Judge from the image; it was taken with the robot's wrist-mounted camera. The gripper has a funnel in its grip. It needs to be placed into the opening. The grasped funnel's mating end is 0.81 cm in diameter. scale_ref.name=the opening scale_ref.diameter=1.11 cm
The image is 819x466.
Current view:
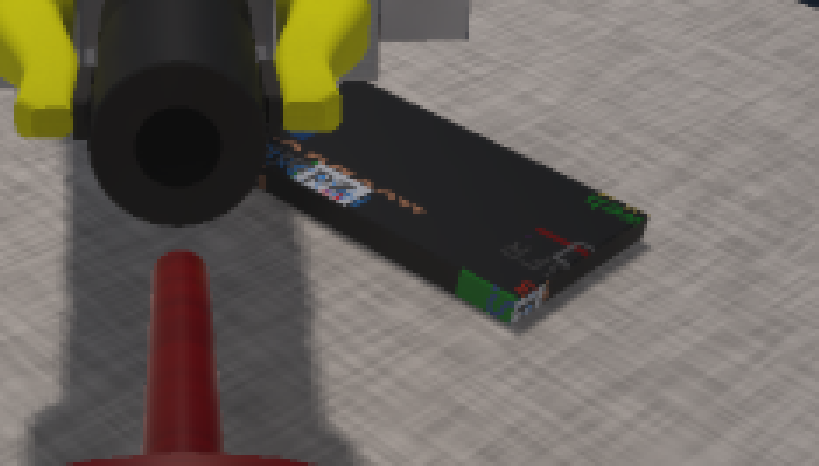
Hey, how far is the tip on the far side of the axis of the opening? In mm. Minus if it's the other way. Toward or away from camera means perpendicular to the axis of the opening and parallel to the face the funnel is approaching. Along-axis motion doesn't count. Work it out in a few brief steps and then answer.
Tip at (180, 275), opening at (178, 147)
Gap along the axis ≈ 25.3 mm
Pushed straight in, it lands at (178, 179)
Its miss has a component of 32.0 px to the far side
Scale that way ≈ 7.19 px/mm
Offset = 32.0 / 7.19 = 4.5 mm
Final answer: 4.5

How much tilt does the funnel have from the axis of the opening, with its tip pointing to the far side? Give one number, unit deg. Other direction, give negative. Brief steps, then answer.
Tip at (180, 275)
30 mm back along its center line: (183, 425)
If it were straight, that would be at (183, 424)
The difference has a component of 1.6 px to the far side
At about 8.41 px/mm, that's 1.6 / 8.41 = 0.2 mm
Its back end leans asin(0.2 / 30) = 0° that way
Final answer: 0

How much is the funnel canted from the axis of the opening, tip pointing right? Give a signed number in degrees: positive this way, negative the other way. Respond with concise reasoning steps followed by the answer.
Tip at (180, 275)
30 mm back along its center line: (183, 425)
If it were straight, that would be at (183, 424)
The difference has a component of 0.9 px left
At about 10.21 px/mm, that's 0.9 / 10.21 = 0.1 mm
Its back end leans asin(0.1 / 30) = 0° that way
Final answer: 0

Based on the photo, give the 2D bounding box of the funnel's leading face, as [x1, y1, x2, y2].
[152, 250, 209, 299]

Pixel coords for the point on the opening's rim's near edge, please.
(177, 106)

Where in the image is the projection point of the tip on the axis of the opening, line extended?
(180, 240)
